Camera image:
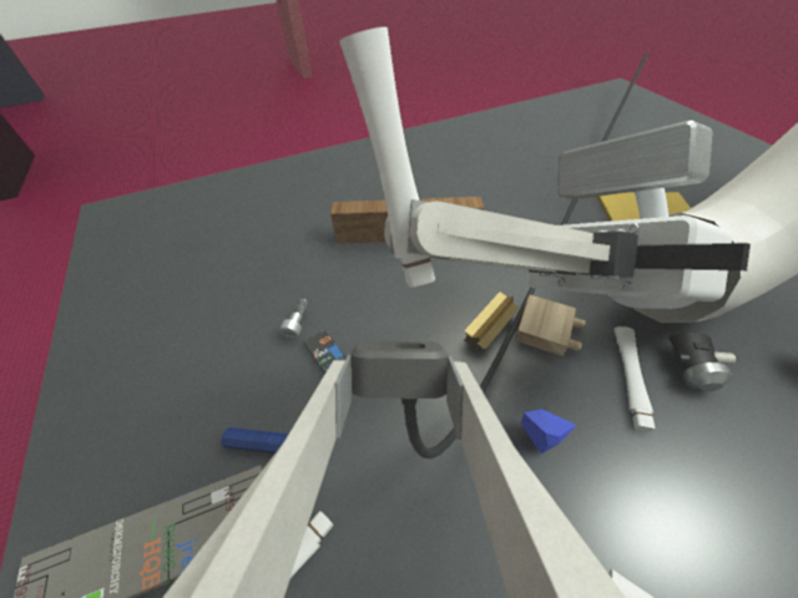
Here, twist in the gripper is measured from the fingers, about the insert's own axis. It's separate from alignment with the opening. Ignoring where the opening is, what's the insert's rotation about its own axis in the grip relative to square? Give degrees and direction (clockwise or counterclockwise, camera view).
30° clockwise

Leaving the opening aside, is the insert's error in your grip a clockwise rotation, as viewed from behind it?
Yes

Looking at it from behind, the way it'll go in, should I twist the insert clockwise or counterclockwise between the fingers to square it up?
counterclockwise

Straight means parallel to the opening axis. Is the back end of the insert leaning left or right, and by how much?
Left, 13°

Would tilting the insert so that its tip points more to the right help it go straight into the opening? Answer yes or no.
no

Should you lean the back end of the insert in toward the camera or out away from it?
away

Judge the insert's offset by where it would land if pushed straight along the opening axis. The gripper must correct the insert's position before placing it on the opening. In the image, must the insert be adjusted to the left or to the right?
To the left

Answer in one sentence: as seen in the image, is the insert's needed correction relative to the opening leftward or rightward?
Its needed correction is leftward.

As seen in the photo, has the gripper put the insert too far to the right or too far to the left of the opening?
It has put it too far to the right.
